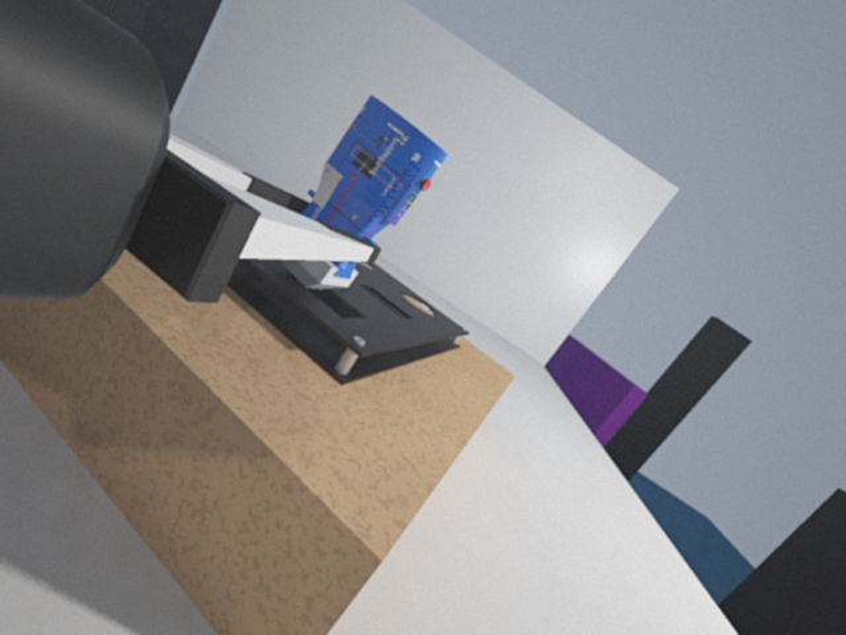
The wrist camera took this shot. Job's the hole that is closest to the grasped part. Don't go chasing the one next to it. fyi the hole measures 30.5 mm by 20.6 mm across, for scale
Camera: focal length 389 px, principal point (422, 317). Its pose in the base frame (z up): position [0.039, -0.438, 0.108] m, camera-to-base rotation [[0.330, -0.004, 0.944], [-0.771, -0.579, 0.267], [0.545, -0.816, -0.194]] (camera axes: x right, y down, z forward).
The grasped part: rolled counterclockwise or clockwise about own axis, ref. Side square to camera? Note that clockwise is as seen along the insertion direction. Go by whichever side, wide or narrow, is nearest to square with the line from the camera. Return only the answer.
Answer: Clockwise
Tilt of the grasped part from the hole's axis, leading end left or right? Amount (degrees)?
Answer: Left, 5°
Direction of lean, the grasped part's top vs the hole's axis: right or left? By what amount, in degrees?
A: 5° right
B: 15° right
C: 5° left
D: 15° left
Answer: A
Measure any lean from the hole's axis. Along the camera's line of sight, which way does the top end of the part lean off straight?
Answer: Toward the camera
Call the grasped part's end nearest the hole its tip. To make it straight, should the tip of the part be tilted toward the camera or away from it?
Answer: The tip should be tilted 3° toward the camera.
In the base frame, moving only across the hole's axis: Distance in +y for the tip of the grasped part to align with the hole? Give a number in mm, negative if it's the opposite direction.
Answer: -13.0
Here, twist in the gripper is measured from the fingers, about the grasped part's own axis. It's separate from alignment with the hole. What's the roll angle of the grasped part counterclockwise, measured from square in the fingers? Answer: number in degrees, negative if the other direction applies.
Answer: 0
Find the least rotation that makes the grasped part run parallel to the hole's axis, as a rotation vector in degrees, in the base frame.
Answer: [-6, 1, 0]
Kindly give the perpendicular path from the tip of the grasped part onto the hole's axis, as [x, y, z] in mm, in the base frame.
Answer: [5.7, -13.0, 0.0]
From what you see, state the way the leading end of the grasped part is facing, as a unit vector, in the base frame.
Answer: [0.01, 0.10, -0.99]
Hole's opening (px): (329, 296)
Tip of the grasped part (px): (301, 276)
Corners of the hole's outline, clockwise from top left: (289, 274), (318, 279), (366, 317), (342, 317)
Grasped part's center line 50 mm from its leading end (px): (371, 177)
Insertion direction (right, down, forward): [-0.55, 0.82, 0.19]
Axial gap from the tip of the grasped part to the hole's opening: 1.2 mm
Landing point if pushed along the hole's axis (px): (300, 278)
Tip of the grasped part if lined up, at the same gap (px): (330, 294)
